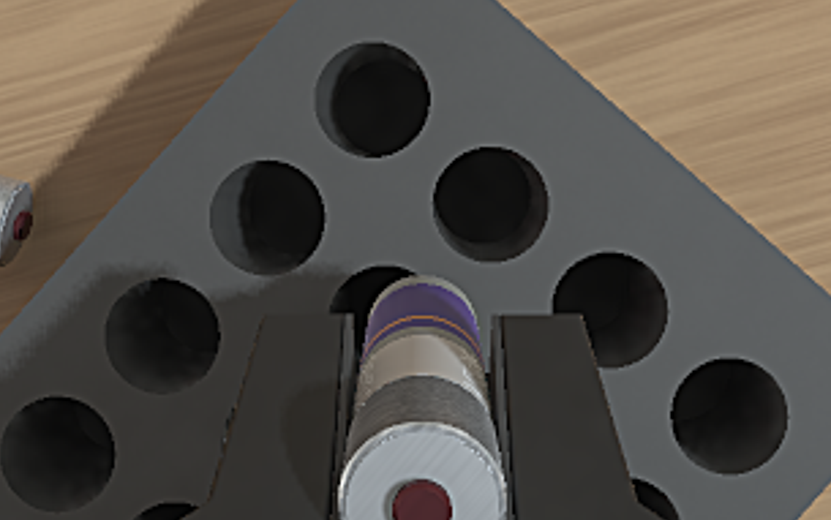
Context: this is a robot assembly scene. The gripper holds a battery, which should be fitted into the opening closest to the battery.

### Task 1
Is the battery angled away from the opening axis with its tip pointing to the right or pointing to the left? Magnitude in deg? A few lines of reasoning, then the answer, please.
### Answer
Tip at [422, 327]
30 mm back along its center line: [422, 430]
If it were straight, that would be at [416, 385]
The difference has a component of 6.2 px to the right
At about 13.75 px/mm, that's 6.2 / 13.75 = 0.5 mm
Its tail end leans asin(0.5 / 30) = 1° that way, so its tip points to the left
Answer: left, 1 degree
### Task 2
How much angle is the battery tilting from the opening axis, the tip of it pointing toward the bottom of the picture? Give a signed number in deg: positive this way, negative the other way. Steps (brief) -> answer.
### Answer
Tip at [422, 327]
30 mm back along its center line: [422, 430]
If it were straight, that would be at [416, 385]
The difference has a component of 45.5 px toward the bottom of the picture
At about 13.78 px/mm, that's 45.5 / 13.78 = 3.3 mm
Its tail end leans asin(3.3 / 30) = 6° that way, so its tip points toward the top of the picture
Answer: -6
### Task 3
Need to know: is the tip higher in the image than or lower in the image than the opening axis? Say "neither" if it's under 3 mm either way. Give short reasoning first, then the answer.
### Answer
Tip at [422, 327], opening at [385, 323]
Gap along the axis ≈ 4.6 mm
Pushed straight in, it lands at [423, 321]
Its miss has a component of 1.9 px toward the top of the picture
Scale that way ≈ 10.0 px/mm
Offset = 1.9 / 10.0 = 0.2 mm
Answer: neither
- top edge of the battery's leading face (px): [422, 276]
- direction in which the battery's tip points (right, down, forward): [0.00, -0.10, 1.00]
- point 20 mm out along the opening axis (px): [374, 355]
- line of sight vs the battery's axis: 14 degrees
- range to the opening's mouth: 12.8 cm
